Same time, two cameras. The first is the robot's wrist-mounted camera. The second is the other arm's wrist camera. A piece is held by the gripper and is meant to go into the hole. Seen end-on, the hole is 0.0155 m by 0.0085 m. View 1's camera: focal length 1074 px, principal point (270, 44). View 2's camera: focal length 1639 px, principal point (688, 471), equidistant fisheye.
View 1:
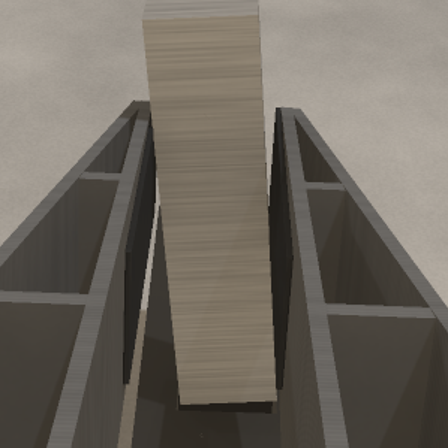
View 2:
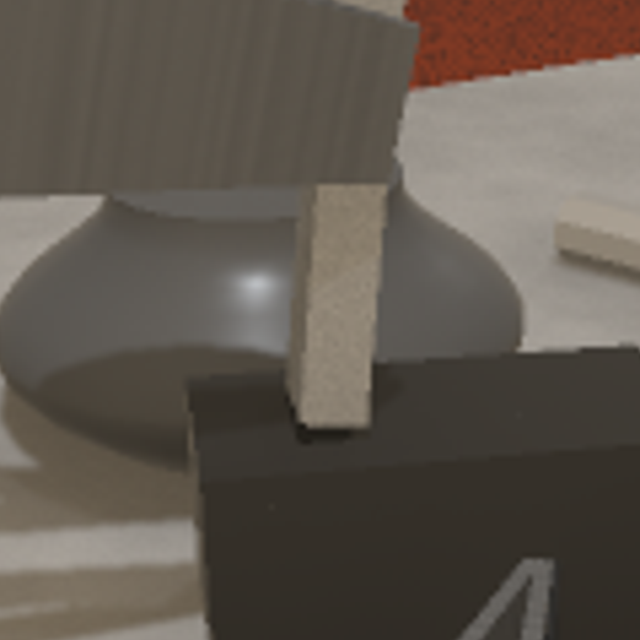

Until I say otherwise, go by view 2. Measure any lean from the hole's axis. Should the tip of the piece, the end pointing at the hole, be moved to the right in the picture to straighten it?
Yes
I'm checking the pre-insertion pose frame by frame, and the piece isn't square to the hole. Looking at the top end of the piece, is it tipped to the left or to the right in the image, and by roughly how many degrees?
To the right, about 4.9°
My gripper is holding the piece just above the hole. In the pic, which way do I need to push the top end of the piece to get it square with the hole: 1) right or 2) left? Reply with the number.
2
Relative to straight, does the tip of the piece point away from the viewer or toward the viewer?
toward
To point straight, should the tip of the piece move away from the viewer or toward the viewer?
away
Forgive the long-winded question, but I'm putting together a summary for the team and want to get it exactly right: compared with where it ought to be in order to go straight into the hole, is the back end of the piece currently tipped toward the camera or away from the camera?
Away
